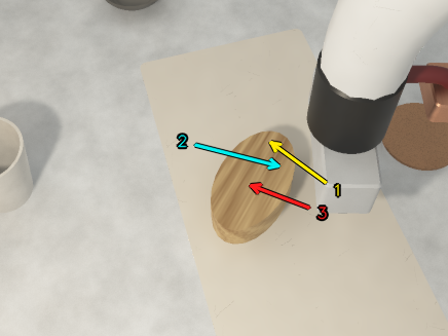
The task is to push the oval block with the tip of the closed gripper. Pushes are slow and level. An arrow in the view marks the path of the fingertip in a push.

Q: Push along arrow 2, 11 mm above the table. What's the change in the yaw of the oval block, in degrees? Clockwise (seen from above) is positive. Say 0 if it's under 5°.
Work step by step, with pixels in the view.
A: The push goes from (195, 145) to (278, 165).
In the view, it goes mostly right.
The center of mass is at (253, 185).
The push's line passes above the center of mass.
Pushing right, above the center of mass, turns it clockwise.
Answer: 48
